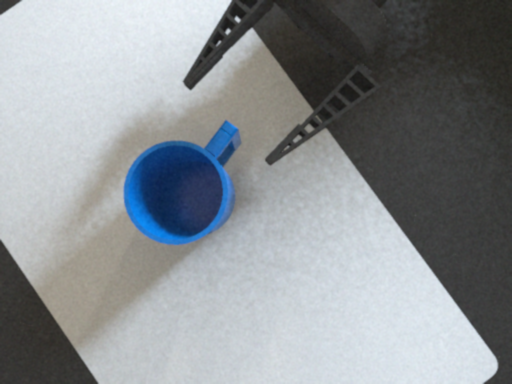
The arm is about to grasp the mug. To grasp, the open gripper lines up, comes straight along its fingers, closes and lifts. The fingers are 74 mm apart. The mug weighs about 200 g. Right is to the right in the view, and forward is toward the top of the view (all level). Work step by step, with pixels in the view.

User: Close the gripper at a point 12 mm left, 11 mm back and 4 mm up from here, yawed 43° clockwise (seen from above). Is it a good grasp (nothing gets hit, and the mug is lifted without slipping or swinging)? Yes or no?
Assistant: Open fingertips: (205, 86) and (211, 190)
Their height above the table: 92 mm
Way in: a finger hits the mug at (226, 190).
Answer: No
